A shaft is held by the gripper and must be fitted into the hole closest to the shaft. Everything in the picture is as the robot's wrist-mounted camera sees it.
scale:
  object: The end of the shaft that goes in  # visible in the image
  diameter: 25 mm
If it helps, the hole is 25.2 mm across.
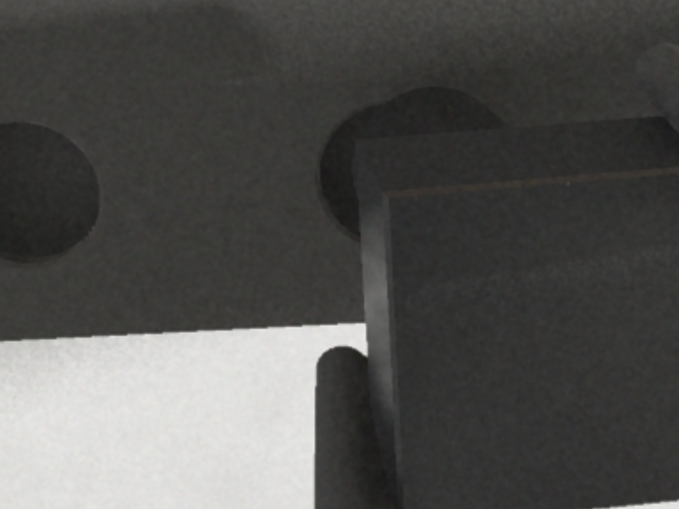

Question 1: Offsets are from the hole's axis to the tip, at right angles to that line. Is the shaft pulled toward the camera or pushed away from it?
pulled
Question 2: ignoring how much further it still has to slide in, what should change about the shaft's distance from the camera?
make it farther
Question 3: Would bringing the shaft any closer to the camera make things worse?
Yes
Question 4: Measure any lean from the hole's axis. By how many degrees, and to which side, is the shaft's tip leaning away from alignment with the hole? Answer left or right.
6.2 degrees, left
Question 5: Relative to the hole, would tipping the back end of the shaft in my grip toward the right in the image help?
No
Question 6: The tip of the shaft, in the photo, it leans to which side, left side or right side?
left
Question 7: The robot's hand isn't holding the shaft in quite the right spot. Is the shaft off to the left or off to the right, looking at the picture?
It's off to the right.
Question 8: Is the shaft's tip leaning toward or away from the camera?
It's leaning away from the camera.
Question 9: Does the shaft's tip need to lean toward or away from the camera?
It needs to lean toward the camera.
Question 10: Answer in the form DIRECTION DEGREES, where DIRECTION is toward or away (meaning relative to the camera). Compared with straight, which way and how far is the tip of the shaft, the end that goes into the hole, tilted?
away 4.6
